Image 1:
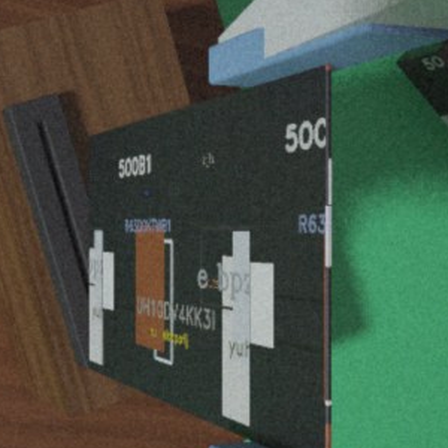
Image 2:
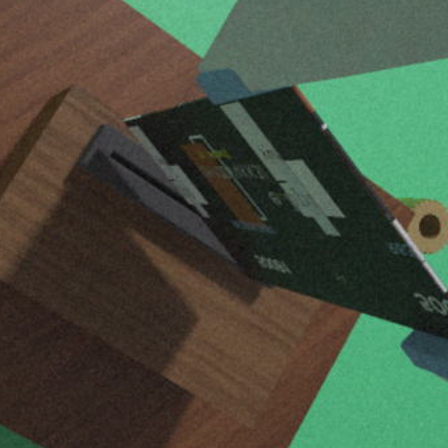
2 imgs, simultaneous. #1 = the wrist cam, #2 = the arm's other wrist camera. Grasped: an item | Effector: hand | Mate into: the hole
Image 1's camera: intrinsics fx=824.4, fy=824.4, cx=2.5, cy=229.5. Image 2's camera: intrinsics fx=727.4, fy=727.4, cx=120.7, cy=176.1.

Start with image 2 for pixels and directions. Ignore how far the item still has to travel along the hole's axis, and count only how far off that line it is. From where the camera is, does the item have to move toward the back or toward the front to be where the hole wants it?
back

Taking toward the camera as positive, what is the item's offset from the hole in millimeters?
5 mm

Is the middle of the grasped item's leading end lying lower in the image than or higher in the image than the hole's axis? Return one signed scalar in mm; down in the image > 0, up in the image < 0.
-2

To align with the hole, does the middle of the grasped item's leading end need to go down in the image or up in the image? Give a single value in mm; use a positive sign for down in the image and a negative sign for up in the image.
2

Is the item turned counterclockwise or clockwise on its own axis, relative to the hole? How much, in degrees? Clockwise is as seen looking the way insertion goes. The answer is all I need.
Clockwise, 17.4°

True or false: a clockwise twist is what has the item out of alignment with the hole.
True
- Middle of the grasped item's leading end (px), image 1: [90, 252]
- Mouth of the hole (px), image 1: [72, 231]
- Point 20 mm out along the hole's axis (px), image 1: [104, 232]
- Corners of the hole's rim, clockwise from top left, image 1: [38, 126], [44, 124], [106, 334], [100, 336]
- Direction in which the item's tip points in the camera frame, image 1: [-0.26, 0.00, 0.96]
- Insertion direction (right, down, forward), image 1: [-0.26, 0.00, 0.96]
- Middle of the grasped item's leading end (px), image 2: [188, 200]
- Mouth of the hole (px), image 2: [193, 208]
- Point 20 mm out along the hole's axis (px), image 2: [222, 212]
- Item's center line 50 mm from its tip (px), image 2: [278, 208]
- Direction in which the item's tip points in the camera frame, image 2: [-0.26, 0.00, 0.96]
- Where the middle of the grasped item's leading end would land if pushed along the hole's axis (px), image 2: [178, 199]
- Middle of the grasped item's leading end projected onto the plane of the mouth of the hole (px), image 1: [79, 251]

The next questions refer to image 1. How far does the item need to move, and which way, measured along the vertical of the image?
5 mm toward the top

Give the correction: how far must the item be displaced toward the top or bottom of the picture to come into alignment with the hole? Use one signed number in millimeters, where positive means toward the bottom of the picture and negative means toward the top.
-5 mm
